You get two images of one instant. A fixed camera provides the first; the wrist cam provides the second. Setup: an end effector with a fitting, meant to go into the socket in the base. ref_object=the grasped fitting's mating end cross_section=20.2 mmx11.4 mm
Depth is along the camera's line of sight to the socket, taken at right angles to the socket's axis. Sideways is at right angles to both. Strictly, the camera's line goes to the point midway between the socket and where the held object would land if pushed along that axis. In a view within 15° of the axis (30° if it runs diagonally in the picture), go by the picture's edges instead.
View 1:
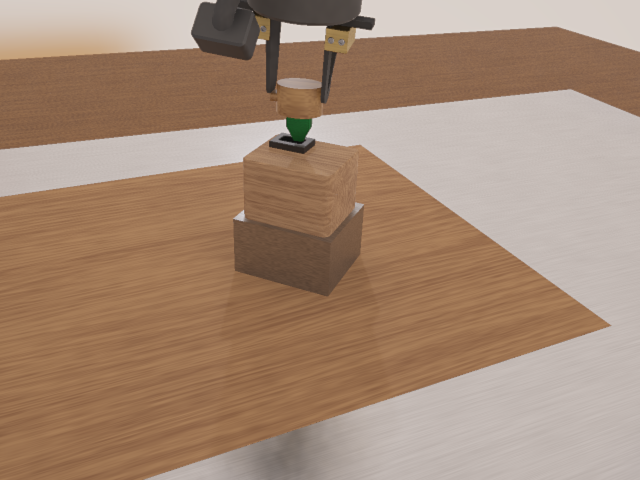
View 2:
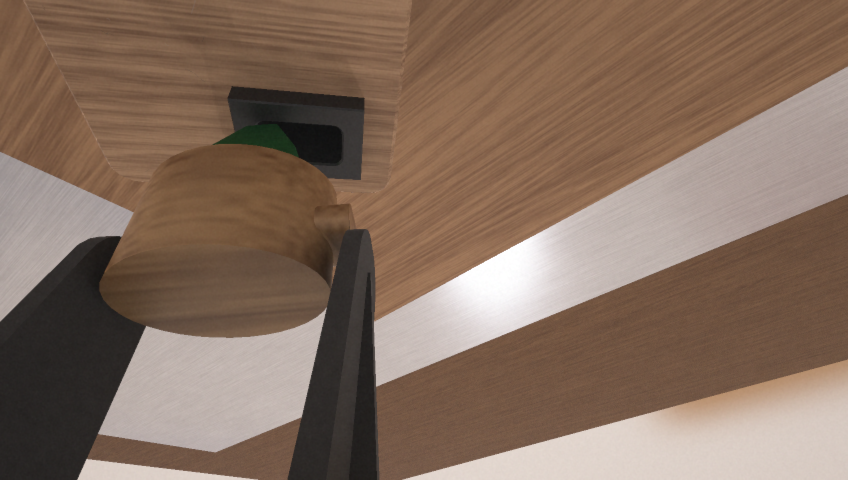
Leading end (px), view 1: (298, 140)
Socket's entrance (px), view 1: (292, 139)
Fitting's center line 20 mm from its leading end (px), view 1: (299, 117)
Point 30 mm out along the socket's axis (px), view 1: (293, 105)
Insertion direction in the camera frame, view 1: [-0.04, 0.87, 0.50]
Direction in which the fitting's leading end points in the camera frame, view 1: [-0.04, 0.87, 0.50]
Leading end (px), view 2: (263, 132)
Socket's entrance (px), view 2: (300, 144)
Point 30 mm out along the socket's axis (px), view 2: (287, 229)
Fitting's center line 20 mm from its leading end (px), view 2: (249, 187)
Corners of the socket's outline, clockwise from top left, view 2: (254, 121), (341, 127), (341, 165), (261, 160)
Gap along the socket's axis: 0.0027 m
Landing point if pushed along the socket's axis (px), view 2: (265, 126)
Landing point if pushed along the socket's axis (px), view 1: (298, 143)
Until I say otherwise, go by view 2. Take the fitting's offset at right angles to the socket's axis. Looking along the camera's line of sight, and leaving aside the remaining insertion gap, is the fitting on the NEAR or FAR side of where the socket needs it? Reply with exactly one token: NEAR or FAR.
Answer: NEAR
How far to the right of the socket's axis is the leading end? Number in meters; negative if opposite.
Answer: -0.0092
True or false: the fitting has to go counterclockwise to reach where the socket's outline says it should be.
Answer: False.
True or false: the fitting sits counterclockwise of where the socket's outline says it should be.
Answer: True.
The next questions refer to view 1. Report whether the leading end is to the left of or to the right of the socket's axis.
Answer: Right
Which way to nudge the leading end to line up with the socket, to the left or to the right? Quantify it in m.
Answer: 0.0054 m left
